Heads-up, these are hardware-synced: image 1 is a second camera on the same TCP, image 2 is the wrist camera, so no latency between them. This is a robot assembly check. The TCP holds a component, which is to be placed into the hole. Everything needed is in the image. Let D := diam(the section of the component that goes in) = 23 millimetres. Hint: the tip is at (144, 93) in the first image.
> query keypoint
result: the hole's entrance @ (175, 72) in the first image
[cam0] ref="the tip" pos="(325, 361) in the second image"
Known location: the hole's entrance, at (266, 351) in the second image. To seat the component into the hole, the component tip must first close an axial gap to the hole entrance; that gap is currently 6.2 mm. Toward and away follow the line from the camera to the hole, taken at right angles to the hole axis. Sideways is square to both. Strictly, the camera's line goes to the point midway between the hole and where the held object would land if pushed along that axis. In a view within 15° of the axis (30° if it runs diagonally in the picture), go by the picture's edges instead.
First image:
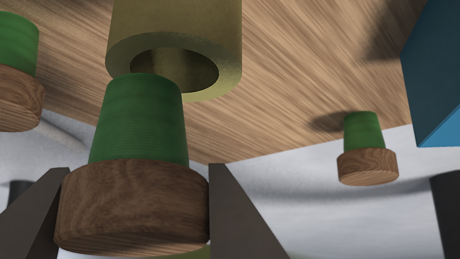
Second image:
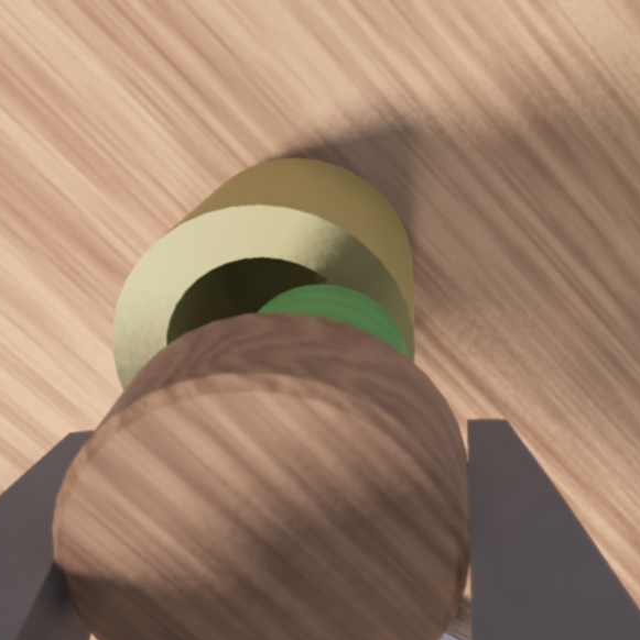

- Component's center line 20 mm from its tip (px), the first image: (139, 166)
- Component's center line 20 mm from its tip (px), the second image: (299, 448)
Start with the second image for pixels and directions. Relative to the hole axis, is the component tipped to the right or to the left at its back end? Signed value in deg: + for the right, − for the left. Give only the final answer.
-1
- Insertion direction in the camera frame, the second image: [-0.11, -0.31, 0.94]
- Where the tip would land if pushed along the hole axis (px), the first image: (146, 73)
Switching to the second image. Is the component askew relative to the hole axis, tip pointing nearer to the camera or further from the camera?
Nearer
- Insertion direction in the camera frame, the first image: [0.01, -0.93, 0.37]
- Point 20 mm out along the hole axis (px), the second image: (238, 416)
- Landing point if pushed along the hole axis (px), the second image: (329, 344)
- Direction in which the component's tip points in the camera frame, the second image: [-0.06, -0.39, 0.92]
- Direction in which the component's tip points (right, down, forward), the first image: [-0.05, -0.89, 0.44]
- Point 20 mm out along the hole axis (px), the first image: (169, 144)
